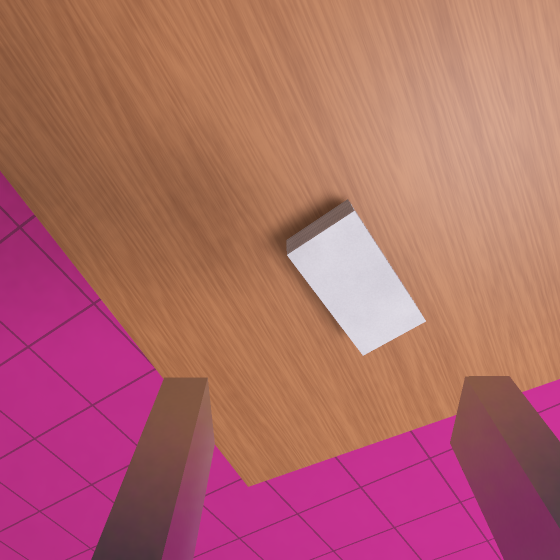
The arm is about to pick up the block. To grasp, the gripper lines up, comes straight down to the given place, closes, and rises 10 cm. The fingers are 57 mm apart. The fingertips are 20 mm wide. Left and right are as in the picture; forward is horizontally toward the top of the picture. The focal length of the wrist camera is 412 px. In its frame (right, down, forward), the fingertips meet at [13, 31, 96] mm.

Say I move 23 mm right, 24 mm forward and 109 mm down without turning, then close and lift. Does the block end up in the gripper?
No
